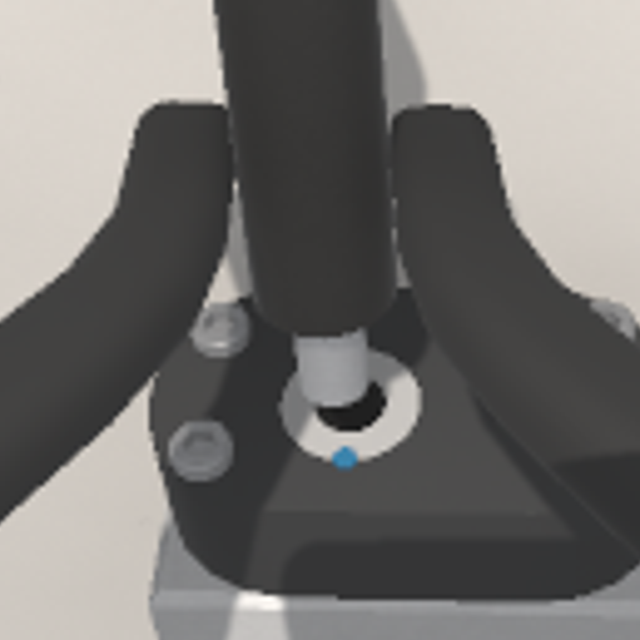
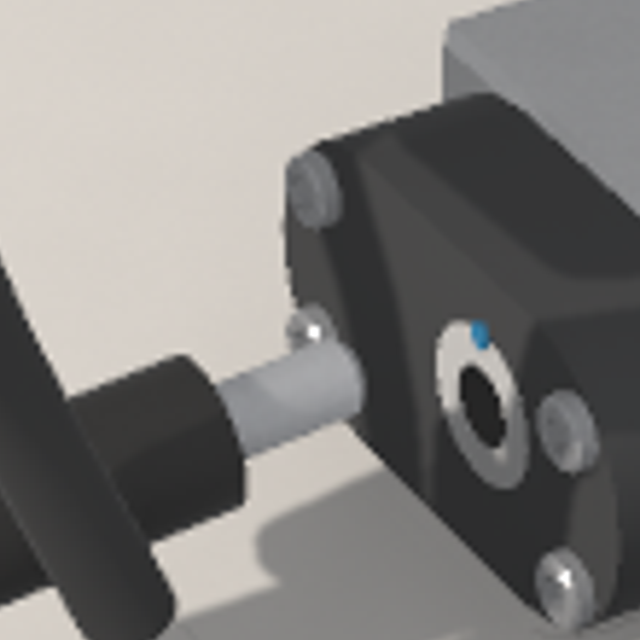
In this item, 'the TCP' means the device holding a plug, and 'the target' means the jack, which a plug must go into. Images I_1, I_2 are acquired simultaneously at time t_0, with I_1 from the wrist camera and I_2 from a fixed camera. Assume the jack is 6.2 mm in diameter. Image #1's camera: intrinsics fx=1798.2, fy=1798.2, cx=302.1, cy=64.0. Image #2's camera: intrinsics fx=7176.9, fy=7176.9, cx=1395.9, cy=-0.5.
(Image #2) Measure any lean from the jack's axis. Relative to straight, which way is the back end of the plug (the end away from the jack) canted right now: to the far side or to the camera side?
Far side

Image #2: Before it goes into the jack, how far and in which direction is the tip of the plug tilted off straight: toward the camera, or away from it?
4° toward the camera

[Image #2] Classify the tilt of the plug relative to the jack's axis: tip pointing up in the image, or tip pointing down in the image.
Up

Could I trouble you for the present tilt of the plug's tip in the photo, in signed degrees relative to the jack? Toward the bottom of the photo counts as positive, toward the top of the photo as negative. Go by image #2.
-3°

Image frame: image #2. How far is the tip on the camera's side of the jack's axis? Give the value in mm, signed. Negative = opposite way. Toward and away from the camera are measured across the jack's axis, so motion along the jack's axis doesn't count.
+3.9

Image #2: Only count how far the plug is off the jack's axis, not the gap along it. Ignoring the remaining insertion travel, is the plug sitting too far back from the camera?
No.

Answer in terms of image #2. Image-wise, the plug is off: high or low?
High

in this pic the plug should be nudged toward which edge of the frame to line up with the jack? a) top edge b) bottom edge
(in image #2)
b

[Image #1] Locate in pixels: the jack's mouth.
(350, 403)

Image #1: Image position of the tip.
(335, 388)

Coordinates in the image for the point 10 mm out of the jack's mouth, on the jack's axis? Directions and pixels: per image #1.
(339, 326)

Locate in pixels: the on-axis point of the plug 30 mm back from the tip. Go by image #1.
(304, 85)

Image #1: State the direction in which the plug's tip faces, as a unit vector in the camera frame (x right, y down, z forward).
[0.08, 0.81, 0.59]

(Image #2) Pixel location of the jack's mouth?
(482, 405)

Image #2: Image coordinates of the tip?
(352, 371)

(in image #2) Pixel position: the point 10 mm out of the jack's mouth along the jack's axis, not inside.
(354, 449)

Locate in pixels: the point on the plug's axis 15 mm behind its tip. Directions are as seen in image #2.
(153, 453)

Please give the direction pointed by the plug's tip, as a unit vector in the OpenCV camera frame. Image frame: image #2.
[0.81, -0.34, 0.48]

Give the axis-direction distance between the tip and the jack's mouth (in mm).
10.1 mm

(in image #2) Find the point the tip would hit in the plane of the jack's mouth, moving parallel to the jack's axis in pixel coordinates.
(481, 327)

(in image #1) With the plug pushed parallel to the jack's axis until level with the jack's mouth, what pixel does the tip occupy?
(346, 464)

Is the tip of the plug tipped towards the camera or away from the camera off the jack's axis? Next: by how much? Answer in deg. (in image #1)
Towards, 5 degrees

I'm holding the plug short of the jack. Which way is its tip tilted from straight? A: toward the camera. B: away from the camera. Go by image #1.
A
